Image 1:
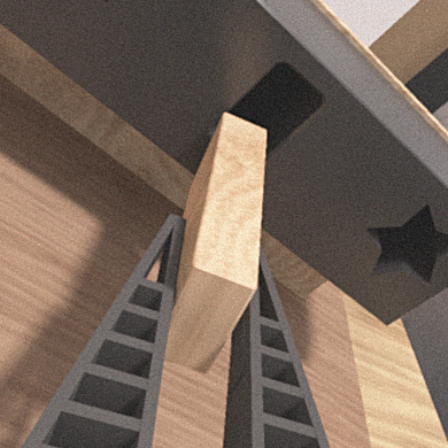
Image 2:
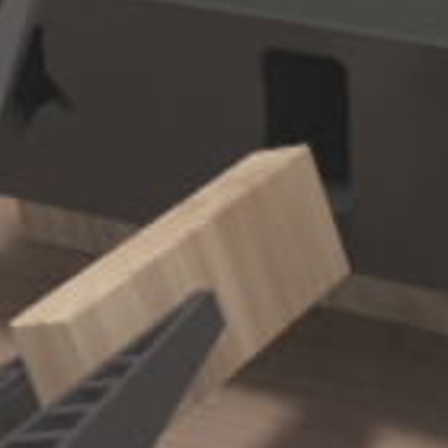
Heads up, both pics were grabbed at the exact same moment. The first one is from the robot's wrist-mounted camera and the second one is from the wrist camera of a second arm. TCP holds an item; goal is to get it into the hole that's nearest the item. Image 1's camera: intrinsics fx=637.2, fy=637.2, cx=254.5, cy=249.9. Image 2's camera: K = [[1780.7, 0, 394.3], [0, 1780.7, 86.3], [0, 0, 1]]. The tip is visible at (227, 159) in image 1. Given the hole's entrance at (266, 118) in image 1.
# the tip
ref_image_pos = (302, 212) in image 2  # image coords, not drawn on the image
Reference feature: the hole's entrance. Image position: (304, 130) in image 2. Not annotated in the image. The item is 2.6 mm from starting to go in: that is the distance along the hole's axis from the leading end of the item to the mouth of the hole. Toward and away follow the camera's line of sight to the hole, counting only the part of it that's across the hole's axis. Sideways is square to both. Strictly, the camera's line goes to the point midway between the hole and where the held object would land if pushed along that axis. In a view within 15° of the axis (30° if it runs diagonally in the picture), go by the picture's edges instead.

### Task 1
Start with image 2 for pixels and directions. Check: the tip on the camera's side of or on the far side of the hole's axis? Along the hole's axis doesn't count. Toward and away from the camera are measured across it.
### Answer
far side

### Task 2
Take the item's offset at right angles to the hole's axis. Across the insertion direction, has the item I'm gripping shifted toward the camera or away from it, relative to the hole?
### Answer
It has shifted away from the camera.

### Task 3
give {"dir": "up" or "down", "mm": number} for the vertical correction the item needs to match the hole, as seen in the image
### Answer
{"dir": "up", "mm": 11}

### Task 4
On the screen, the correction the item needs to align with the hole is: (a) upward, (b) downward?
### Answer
(a) upward

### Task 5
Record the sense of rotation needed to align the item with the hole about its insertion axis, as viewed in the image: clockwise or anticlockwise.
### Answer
clockwise

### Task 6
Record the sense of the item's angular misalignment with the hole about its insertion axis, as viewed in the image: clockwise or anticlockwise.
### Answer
anticlockwise

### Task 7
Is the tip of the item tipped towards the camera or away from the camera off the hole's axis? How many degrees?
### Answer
towards, 1 deg

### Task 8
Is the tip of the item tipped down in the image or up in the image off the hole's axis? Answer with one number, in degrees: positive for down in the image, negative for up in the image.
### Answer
4

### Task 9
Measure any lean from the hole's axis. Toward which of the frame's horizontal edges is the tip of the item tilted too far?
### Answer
Toward the bottom edge
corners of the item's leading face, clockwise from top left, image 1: (225, 113), (264, 130), (230, 200), (193, 185)
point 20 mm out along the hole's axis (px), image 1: (265, 154)
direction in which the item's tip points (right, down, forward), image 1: [0.04, -0.57, 0.82]
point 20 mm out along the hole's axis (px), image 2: (253, 176)
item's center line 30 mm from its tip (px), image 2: (214, 280)
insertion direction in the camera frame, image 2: [0.41, -0.38, 0.83]
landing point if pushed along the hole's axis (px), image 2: (308, 206)
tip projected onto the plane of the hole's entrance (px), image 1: (228, 154)

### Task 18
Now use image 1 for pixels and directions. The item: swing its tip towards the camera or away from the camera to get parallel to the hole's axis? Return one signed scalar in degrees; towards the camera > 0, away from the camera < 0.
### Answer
4

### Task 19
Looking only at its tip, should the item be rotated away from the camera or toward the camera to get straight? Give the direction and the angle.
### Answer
Toward the camera, 4°
